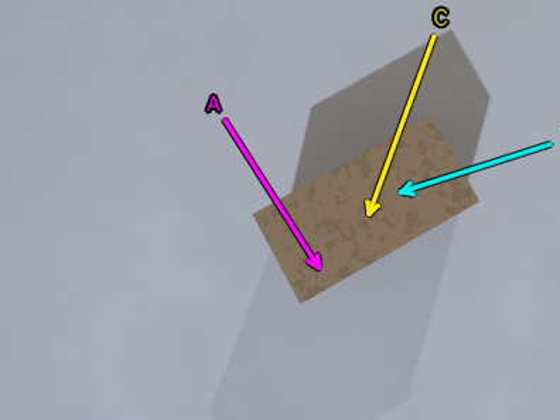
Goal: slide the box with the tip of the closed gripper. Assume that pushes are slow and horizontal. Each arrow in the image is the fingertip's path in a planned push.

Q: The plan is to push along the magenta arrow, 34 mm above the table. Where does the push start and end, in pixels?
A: From (224, 120) to (318, 267)

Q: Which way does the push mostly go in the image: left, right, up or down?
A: down

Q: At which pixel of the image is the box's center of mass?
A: (372, 201)

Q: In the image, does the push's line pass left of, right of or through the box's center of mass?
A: Left of it

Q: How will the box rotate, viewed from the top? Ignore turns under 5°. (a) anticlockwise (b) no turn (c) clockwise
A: a
